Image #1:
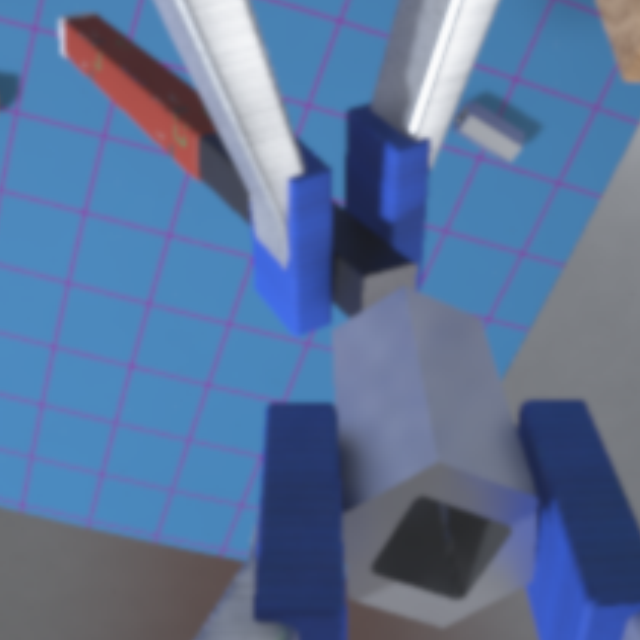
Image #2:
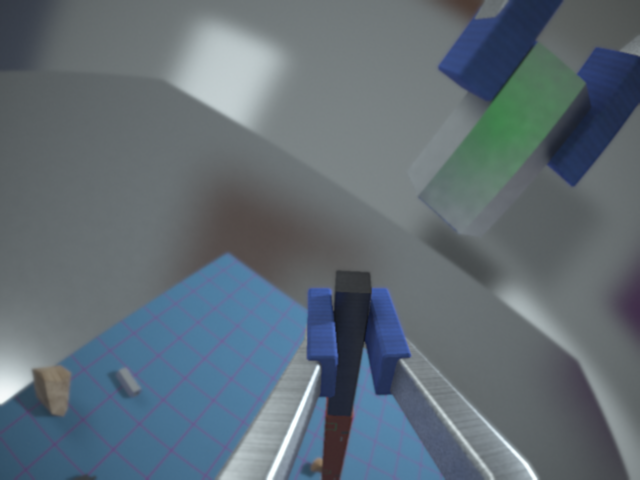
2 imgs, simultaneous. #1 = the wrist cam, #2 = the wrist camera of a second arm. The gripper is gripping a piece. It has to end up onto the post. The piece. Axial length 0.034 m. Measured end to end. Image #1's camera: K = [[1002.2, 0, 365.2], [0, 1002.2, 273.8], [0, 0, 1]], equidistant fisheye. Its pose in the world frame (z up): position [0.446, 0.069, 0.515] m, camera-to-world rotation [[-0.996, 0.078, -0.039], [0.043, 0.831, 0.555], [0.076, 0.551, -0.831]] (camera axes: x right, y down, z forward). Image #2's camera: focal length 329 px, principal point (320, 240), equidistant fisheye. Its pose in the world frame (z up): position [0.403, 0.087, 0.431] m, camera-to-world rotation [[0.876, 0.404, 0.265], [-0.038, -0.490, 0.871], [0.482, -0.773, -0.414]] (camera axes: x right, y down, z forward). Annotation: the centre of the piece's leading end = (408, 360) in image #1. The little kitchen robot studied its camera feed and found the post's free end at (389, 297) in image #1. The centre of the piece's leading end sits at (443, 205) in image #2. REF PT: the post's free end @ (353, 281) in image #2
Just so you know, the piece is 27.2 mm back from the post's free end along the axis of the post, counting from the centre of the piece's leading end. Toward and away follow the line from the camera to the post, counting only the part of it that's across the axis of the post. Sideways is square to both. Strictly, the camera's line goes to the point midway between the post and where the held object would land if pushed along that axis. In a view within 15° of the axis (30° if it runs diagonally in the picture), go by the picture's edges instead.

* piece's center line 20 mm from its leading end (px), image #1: (425, 458)
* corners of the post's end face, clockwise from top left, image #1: (364, 277), (417, 263), (412, 316), (360, 332)
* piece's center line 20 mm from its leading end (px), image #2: (508, 127)
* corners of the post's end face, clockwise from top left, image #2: (335, 269), (370, 271), (372, 293), (334, 291)
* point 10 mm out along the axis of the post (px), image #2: (356, 248)
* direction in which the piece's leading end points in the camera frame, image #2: [-0.50, 0.68, 0.53]
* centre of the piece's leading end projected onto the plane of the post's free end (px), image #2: (420, 310)
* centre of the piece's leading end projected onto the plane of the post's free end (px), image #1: (297, 258)
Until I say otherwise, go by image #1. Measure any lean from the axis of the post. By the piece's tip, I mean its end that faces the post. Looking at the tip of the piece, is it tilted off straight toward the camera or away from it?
Away
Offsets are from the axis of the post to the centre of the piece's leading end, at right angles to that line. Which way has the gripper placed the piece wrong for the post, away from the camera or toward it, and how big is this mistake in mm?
Toward the camera, 18.8 mm.
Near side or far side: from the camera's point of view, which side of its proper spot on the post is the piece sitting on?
Near side
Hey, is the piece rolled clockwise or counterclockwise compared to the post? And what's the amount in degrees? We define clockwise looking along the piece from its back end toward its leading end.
25° clockwise
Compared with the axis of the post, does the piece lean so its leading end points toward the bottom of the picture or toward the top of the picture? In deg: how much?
17° up
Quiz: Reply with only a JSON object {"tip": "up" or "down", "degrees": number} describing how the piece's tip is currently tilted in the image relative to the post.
{"tip": "up", "degrees": 17}
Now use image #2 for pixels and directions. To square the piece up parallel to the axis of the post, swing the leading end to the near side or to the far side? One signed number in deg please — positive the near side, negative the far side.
0
